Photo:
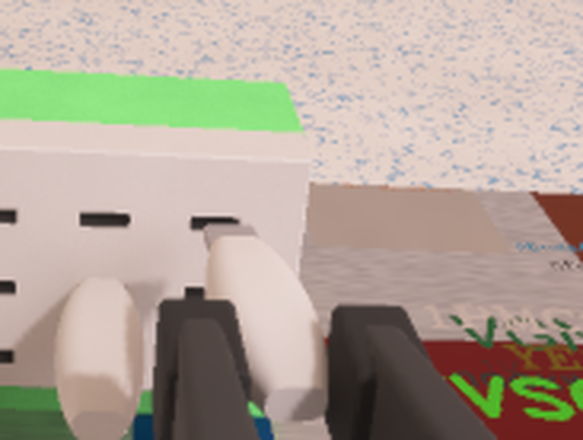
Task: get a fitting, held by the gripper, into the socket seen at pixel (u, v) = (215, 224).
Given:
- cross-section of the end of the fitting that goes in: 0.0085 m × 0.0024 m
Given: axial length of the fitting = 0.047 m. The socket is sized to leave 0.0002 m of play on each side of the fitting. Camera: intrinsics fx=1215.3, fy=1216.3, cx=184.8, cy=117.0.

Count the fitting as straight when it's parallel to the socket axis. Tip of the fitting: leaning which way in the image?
Left

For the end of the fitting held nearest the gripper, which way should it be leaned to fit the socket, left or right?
left

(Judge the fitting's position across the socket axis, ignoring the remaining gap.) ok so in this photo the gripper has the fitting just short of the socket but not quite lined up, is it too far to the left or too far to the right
too far to the right

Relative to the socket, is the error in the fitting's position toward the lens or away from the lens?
Toward the lens

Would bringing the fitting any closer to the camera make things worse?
Yes

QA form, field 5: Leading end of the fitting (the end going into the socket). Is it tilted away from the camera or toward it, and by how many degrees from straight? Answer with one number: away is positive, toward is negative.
-3°

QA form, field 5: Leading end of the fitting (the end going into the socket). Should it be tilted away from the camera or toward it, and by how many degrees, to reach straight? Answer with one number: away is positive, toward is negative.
3°

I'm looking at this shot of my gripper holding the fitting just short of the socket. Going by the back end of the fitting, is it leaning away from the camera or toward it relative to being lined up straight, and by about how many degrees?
Away from the camera, 3°
